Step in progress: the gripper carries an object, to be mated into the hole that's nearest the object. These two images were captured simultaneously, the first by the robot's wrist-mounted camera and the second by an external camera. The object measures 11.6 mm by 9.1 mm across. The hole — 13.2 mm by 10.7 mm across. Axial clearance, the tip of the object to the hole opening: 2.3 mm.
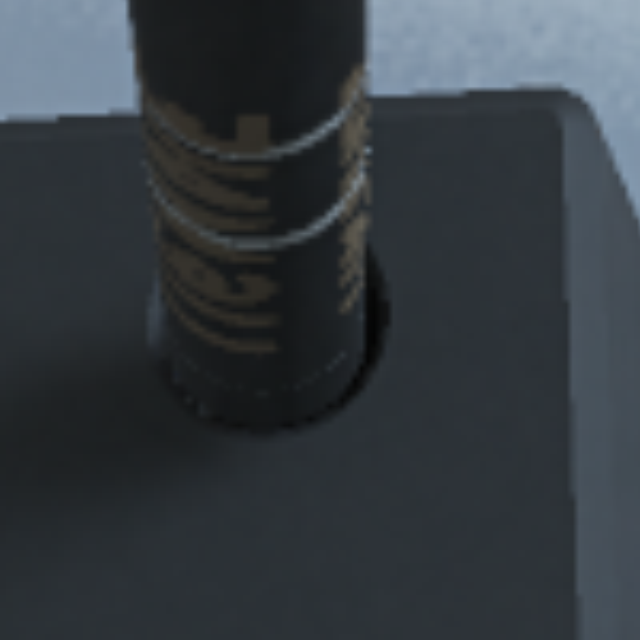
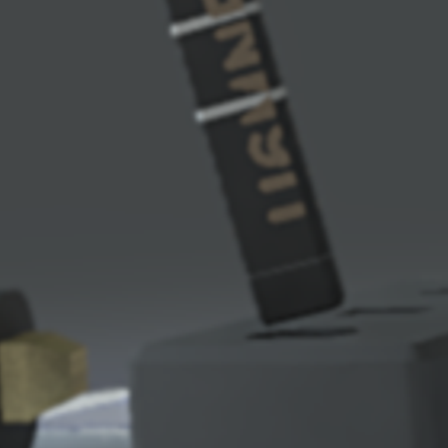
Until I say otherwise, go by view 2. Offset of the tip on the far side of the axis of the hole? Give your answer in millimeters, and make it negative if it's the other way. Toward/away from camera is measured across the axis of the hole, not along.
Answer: 1.7

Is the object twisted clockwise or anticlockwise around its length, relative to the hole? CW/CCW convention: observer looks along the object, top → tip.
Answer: anticlockwise

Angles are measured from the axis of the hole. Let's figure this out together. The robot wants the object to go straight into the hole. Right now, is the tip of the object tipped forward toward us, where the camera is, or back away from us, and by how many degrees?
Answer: Back away from us, 3 degrees.

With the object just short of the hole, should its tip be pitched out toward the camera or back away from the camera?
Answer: Out toward the camera

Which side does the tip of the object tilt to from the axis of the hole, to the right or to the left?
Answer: right

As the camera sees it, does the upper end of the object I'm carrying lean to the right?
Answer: No
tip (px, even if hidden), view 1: (265,337)
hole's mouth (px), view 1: (267,317)
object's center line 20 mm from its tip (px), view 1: (258,202)
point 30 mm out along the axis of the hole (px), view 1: (155,183)
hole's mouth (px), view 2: (302,333)
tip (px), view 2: (304,314)
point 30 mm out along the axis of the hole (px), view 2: (285,99)
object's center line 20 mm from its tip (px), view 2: (259,164)
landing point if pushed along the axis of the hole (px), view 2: (305,332)
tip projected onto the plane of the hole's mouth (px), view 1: (273,346)

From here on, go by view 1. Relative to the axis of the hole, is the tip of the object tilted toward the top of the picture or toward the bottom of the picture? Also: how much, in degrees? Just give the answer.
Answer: 8° down

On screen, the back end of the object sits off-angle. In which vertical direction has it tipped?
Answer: Up

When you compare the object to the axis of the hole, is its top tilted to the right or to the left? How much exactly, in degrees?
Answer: 10° right

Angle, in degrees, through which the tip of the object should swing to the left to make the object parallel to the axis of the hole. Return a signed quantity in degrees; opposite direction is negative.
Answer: -10
